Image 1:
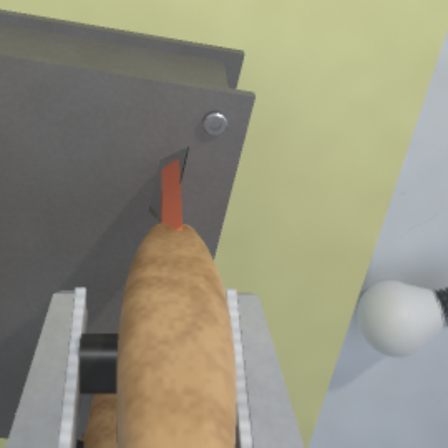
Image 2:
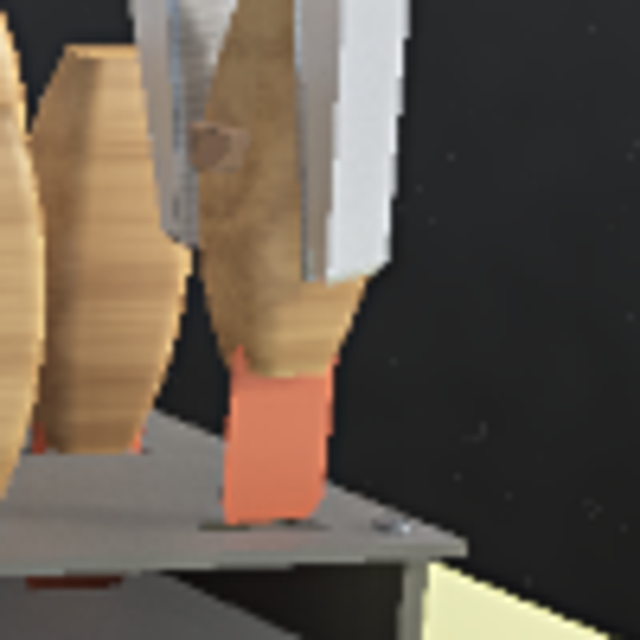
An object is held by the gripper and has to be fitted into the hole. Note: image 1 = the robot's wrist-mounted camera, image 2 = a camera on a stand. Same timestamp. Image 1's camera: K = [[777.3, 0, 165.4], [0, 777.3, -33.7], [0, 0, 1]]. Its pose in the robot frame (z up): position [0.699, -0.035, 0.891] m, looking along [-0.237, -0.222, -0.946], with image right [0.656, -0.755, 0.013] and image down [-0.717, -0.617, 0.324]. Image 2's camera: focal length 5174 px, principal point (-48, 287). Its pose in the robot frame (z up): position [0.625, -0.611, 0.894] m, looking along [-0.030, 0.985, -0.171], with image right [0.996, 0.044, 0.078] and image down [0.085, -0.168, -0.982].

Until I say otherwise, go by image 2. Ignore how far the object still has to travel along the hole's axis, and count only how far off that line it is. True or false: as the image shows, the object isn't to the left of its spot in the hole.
True
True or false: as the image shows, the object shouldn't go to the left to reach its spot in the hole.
False
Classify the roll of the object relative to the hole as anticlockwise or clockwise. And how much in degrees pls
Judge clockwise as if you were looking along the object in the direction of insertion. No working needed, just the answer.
9.5° anticlockwise
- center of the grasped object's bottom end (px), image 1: (169, 187)
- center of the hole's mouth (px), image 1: (166, 187)
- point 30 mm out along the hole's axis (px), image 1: (170, 325)
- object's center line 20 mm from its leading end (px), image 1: (171, 272)
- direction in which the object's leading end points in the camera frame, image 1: [-0.01, -0.32, 0.95]
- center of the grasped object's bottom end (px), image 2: (262, 517)
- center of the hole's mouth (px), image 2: (255, 524)
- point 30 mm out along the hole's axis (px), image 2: (281, 238)
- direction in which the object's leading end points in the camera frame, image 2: [-0.08, 0.98, 0.17]
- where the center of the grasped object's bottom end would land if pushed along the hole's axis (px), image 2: (261, 524)
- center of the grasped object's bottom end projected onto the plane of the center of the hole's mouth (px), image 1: (169, 185)
